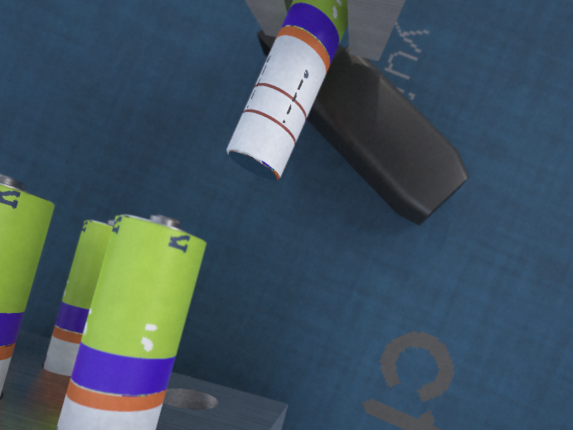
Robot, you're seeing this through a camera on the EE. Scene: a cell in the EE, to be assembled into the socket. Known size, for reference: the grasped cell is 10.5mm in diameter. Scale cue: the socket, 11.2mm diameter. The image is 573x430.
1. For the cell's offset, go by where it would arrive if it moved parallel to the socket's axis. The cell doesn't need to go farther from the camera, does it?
Yes, it does.
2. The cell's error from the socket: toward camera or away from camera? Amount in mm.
Toward camera, 1.7 mm.
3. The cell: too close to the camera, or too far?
Too close
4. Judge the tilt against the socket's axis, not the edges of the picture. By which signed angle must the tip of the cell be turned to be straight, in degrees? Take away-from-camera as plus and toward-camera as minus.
-3°
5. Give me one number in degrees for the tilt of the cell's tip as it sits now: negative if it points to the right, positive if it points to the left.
+8°
